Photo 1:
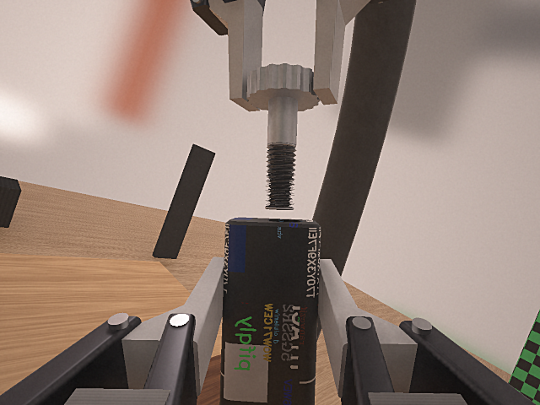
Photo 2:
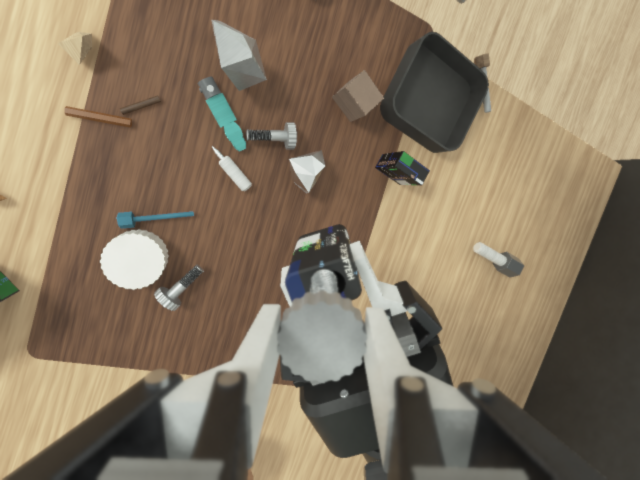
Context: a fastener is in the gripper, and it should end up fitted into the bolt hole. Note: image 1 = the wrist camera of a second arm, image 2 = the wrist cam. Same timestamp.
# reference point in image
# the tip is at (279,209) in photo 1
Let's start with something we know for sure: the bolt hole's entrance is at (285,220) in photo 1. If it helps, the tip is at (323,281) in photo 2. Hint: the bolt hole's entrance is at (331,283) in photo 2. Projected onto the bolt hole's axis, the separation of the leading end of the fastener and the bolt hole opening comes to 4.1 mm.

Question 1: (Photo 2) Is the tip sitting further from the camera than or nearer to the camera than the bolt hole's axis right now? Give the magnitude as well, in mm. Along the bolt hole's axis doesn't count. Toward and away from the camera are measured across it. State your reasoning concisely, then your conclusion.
Photo 2: tip at (323,281), bolt hole at (331,283)
Photo 1: tip at (279,209), bolt hole at (285,220)
Let g be the gap along the axis, d the offset away from photo 2's camera, and s the offset to the right in photo 2
s ≈ -3.5 mm
In photo 2 it looks -1.3 mm out along the axis: 0.39 g + 0.92 d + 0.03 s = -1.3
In photo 1 it looks 4.4 mm out along the axis: 1.0 g - 0.08 d - 0.02 s = 4.4
Solving: g = 4.1 mm, d = -3.0 mm
Answer: 3.0 mm nearer

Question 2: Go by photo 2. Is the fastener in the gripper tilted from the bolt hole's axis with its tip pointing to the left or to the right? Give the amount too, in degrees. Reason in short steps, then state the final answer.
Tip at (323,281)
50 mm back along its center line: (321,342)
If it were straight, that would be at (321,342)
The difference has a component of 0.0 px to the left
At about 3.17 px/mm, that's 0.0 / 3.17 = 0.0 mm
Its back end leans asin(0.0 / 50) = 0° that way
Answer: 0°
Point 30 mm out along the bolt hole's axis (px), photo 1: (287,142)
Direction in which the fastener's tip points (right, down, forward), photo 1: [-0.03, 1.00, 0.01]
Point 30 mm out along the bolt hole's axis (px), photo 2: (332,314)
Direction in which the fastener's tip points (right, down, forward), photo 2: [0.00, -0.26, 0.96]
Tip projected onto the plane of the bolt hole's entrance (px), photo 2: (324,277)
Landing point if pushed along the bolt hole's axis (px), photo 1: (279,219)

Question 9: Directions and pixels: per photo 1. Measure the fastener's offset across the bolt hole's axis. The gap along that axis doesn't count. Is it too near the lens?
No

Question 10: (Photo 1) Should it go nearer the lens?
Yes
